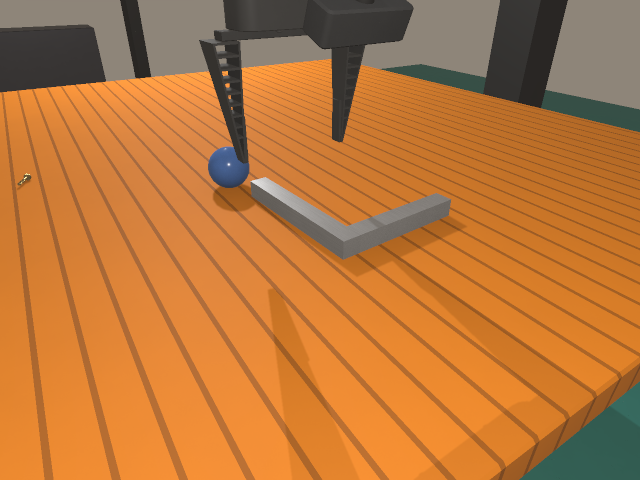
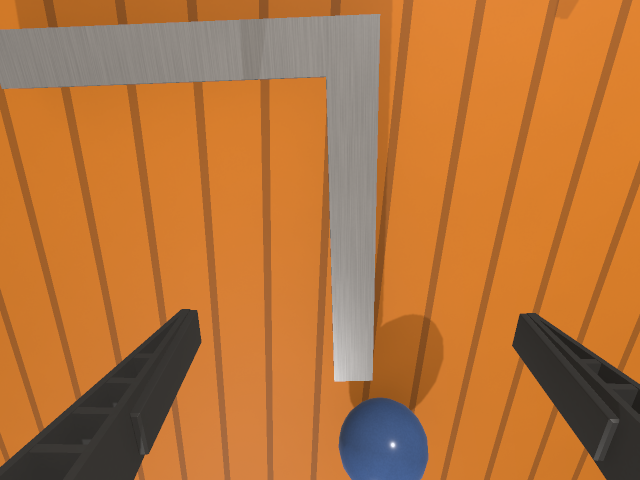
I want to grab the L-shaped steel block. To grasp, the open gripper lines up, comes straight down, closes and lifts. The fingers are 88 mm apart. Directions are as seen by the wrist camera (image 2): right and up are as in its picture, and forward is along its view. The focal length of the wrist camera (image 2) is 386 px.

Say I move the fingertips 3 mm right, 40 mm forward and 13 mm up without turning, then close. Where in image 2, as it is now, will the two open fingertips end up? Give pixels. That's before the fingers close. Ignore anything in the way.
[241, 269] and [471, 271]

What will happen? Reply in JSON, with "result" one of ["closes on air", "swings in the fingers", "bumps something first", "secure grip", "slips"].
{"result": "closes on air"}

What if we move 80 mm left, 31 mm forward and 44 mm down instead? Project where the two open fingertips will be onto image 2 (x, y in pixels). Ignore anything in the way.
[6, 428] and [249, 431]

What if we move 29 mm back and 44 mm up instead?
[156, 145] and [586, 148]
